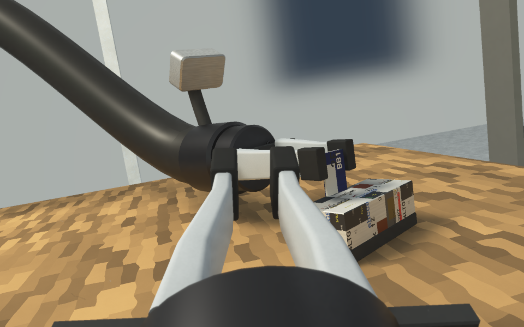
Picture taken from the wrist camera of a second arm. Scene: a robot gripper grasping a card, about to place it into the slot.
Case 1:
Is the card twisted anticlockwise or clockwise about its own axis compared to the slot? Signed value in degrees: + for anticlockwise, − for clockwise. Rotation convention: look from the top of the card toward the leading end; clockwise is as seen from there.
-1

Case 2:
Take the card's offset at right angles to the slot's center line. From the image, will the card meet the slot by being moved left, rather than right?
No

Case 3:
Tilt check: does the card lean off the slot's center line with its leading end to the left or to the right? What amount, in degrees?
0 degrees

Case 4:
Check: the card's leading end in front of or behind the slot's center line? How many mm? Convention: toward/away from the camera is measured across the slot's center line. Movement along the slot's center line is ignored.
Can't tell exactly from this view: somewhere between 12 mm in front and 2 mm behind. I'd look again from closer, or from another side.
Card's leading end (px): (336, 192)
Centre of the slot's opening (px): (345, 193)
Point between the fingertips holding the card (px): (337, 159)
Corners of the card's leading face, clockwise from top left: (325, 196), (345, 189), (347, 189), (327, 196)
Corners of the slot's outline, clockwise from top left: (334, 198), (353, 189), (356, 189), (337, 198)
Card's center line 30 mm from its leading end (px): (332, 153)
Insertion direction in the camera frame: [0.15, 0.98, 0.15]
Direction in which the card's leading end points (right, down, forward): [0.13, 0.99, 0.11]
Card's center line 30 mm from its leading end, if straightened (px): (331, 154)
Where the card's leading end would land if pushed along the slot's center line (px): (337, 197)
